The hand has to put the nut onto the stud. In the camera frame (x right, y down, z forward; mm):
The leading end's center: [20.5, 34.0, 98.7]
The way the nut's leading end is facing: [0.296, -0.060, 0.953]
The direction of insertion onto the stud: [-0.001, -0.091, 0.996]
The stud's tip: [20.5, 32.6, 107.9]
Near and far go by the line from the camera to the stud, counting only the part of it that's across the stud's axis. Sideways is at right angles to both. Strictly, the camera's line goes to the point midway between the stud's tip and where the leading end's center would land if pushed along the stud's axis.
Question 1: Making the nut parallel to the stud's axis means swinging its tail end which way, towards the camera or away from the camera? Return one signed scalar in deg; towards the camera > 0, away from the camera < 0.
-9
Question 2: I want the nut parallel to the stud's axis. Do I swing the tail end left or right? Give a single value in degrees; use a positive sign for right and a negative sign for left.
15
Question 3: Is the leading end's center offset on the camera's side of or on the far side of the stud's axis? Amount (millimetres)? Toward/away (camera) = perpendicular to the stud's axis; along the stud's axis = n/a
Far side, 0.6 mm
